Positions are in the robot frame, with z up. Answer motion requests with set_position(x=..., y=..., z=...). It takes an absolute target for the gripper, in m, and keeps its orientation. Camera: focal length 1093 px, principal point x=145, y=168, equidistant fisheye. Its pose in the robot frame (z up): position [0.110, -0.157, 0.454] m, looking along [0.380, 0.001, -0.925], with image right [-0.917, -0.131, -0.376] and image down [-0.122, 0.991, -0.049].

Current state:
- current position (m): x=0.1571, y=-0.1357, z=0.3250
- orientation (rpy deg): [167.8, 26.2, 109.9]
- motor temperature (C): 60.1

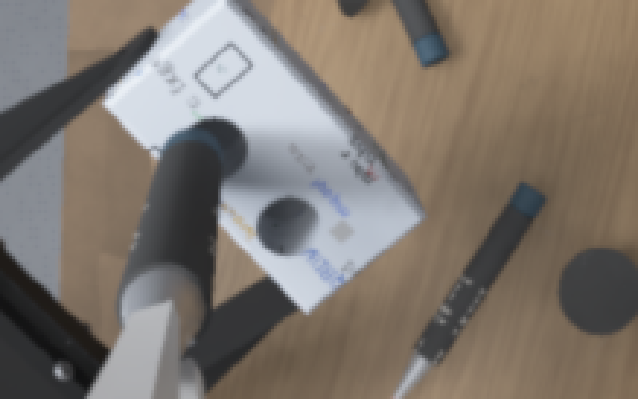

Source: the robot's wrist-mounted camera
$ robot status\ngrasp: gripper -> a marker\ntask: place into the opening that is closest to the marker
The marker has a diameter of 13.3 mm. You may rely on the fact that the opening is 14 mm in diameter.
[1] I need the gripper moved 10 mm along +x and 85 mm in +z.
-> set_position(x=0.1671, y=-0.1357, z=0.4100)
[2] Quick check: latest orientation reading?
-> [167.8, 26.2, 109.9]
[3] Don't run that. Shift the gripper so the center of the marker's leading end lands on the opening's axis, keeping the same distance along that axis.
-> set_position(x=0.1528, y=-0.1376, z=0.3240)
